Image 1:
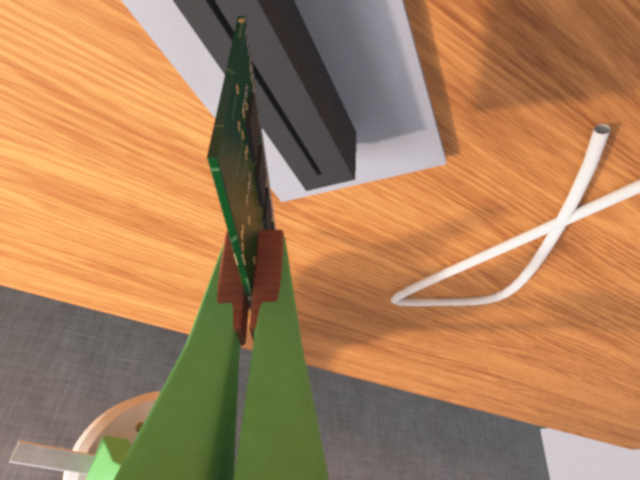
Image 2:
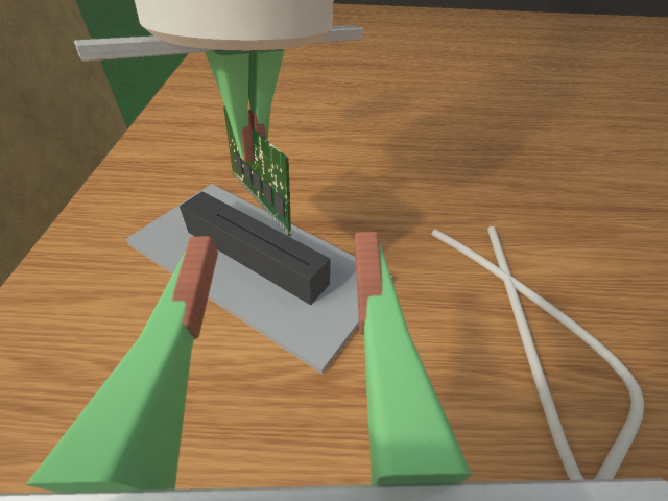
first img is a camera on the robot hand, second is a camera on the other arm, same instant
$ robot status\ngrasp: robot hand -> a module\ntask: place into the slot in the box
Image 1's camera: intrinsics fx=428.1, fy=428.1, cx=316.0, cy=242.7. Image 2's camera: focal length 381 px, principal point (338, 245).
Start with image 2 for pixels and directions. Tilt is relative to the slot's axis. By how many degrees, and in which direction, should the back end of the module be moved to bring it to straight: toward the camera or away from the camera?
7°, toward the camera
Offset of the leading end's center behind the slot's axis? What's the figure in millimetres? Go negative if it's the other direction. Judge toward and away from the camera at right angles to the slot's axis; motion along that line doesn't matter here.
0.6
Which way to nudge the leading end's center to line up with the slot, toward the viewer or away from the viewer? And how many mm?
0.6 mm toward
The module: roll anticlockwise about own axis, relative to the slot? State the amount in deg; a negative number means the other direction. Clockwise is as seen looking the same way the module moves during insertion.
-23
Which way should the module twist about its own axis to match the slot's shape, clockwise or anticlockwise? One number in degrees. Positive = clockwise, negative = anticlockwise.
-23
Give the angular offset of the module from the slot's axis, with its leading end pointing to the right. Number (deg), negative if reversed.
-3
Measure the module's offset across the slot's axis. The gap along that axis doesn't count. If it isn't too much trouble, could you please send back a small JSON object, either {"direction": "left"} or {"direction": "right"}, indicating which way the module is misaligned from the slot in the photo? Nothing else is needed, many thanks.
{"direction": "right"}
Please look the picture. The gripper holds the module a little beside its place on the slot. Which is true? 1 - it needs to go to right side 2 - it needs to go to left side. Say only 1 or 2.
2
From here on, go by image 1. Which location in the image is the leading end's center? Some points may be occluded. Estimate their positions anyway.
(264, 164)
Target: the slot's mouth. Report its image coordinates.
(269, 94)
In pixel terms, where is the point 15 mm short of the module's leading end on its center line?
(260, 202)
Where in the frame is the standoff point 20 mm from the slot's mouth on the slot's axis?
(260, 139)
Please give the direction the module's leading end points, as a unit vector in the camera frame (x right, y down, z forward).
[-0.02, -0.78, 0.63]
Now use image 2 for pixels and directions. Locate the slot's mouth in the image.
(260, 237)
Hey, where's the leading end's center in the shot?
(258, 202)
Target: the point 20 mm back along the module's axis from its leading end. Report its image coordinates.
(256, 172)
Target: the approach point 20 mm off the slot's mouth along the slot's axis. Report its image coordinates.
(257, 215)
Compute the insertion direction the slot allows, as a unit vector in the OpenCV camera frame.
[-0.03, 0.70, 0.72]
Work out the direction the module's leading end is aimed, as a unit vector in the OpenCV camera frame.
[-0.05, 0.79, 0.61]
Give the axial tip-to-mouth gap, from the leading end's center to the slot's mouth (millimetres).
29.6
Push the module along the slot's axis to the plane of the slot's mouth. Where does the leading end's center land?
(264, 236)
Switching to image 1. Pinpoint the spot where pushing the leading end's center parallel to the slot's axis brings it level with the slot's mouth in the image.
(276, 95)
